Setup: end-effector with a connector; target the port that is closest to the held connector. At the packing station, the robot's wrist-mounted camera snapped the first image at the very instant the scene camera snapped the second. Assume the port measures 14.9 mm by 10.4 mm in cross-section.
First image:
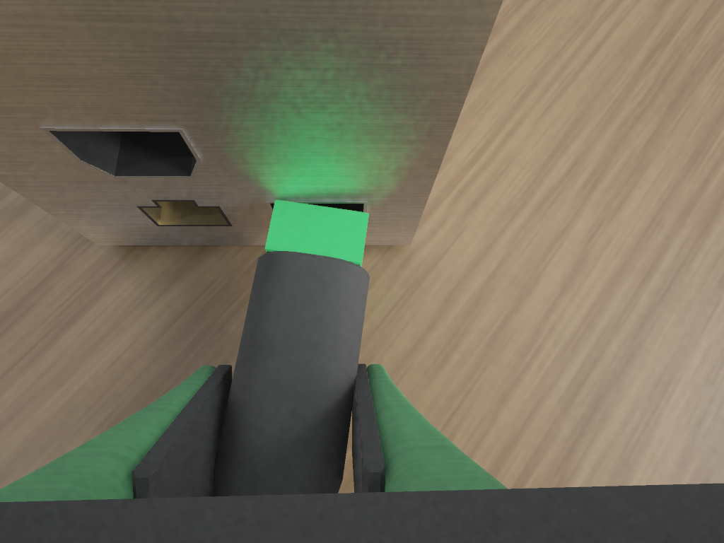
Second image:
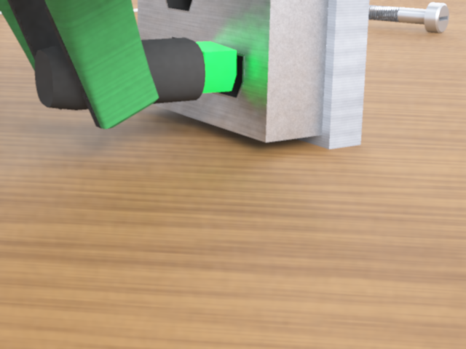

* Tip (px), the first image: (323, 218)
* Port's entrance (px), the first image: (319, 216)
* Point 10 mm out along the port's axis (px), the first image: (318, 272)
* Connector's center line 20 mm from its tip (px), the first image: (302, 339)
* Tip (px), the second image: (223, 66)
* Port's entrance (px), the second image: (225, 73)
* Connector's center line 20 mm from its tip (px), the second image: (146, 71)
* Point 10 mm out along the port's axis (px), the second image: (190, 76)
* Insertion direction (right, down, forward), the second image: [0.83, -0.12, 0.54]
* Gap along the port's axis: 1.2 mm
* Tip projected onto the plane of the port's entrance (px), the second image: (227, 66)
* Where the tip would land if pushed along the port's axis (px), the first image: (323, 211)

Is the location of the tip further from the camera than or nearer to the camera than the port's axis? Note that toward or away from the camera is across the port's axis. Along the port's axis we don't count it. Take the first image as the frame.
Nearer

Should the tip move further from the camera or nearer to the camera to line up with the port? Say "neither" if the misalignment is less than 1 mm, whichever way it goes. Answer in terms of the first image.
Further

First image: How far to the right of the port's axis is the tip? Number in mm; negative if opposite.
0.7

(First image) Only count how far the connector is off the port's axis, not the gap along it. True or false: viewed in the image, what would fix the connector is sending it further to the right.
False

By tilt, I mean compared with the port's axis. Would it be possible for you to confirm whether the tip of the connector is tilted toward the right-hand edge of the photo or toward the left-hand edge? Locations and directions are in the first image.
It is tilted toward the right-hand edge.

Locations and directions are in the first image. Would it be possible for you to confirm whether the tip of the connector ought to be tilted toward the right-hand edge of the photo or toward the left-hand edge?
It ought to be tilted toward the left-hand edge.

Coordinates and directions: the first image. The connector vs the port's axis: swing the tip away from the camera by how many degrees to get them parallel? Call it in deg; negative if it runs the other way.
2

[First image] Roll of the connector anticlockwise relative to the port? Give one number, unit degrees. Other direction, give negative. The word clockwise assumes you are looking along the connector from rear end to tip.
-1

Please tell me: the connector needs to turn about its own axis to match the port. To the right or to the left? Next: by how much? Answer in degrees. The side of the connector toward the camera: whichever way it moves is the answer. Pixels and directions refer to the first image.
1° left

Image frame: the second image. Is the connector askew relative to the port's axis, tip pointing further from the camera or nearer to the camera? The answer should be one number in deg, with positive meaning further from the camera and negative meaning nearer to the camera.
-8
